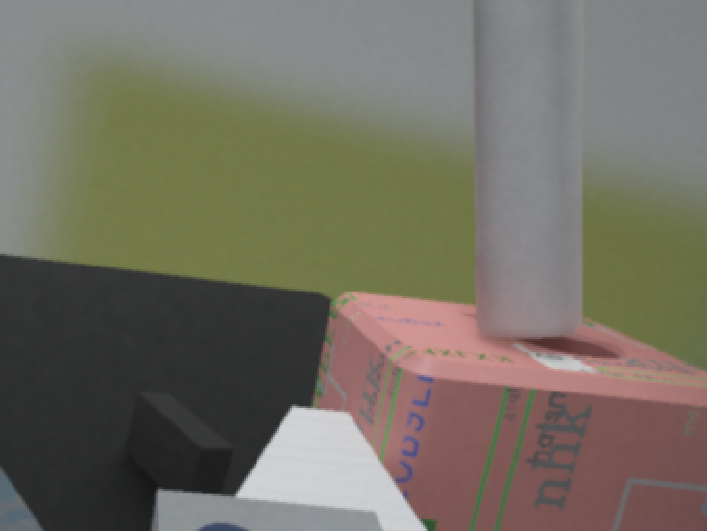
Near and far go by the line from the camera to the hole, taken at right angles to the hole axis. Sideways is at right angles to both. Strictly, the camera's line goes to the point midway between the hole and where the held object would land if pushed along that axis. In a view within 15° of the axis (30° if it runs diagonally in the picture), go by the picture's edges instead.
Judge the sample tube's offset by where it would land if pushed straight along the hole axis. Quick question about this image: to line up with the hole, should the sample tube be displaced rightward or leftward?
It should be displaced rightward.
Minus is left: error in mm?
-3.4 mm
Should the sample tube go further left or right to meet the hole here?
right
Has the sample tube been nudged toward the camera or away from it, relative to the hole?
Toward it
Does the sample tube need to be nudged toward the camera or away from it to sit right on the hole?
Away from it
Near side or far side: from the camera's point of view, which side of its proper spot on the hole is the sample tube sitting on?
Near side
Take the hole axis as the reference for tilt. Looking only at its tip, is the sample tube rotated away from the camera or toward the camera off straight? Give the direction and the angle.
Toward the camera, 4.3°
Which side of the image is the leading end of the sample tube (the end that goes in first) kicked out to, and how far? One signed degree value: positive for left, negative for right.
-13.2°
